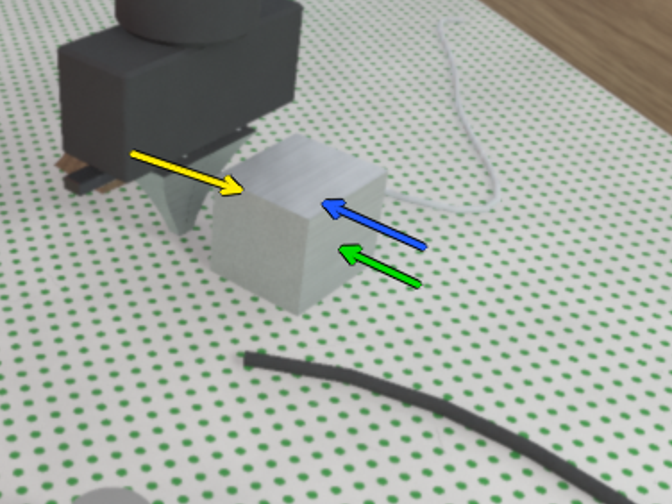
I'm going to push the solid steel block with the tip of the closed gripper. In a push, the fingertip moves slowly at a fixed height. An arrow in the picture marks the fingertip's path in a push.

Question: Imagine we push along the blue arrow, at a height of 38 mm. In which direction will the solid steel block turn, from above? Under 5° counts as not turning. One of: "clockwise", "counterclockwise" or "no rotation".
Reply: no rotation
